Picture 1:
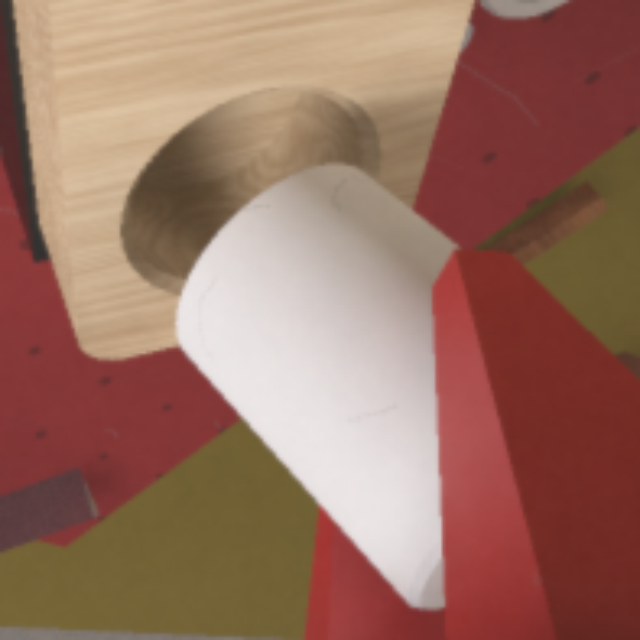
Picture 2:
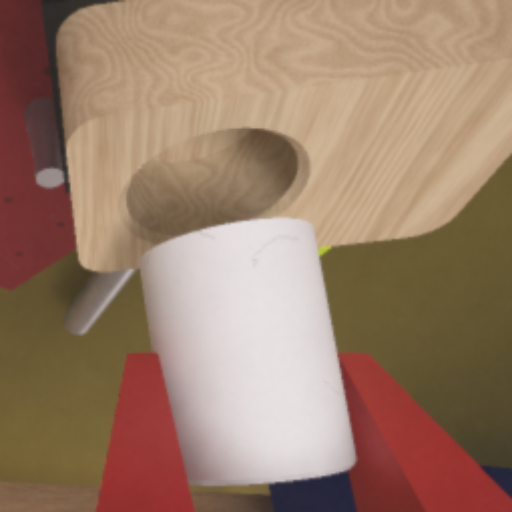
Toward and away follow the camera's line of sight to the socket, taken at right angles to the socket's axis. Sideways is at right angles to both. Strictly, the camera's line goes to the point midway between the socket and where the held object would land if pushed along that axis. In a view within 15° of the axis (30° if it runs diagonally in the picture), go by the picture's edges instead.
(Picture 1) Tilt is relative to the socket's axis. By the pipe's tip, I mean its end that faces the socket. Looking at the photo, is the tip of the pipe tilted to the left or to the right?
To the left.
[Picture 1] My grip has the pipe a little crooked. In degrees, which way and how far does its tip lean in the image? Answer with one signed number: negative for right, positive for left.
15.4°
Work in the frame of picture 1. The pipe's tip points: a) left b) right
a
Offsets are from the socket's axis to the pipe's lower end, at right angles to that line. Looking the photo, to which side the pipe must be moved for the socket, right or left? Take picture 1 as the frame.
Right
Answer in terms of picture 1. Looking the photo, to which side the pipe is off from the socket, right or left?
Left
